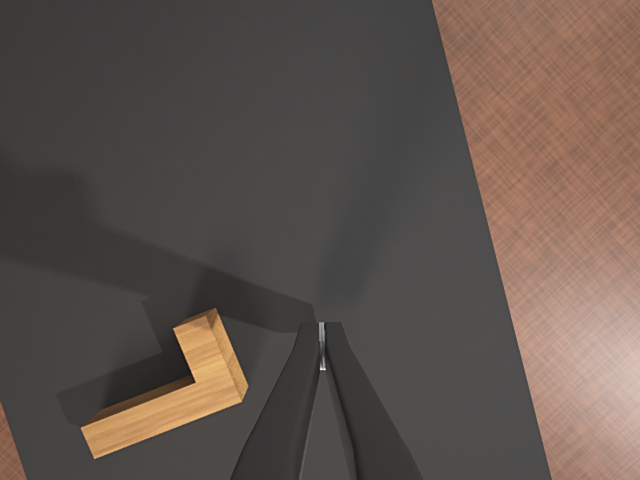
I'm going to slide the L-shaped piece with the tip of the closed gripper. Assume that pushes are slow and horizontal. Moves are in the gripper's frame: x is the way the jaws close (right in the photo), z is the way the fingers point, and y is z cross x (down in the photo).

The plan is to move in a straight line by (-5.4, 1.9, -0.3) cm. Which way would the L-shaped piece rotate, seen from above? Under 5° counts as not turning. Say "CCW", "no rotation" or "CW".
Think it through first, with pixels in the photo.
The push goes from (321, 335) to (207, 378).
In the photo, it goes mostly left.
The center of mass is at (178, 389).
The push's line passes through the center of mass.
Pushing left, through the center of mass, slides it with almost no turn.
Answer: no rotation

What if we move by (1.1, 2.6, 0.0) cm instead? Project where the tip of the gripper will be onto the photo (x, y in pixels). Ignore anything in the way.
(345, 384)

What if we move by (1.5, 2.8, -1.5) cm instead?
(359, 410)
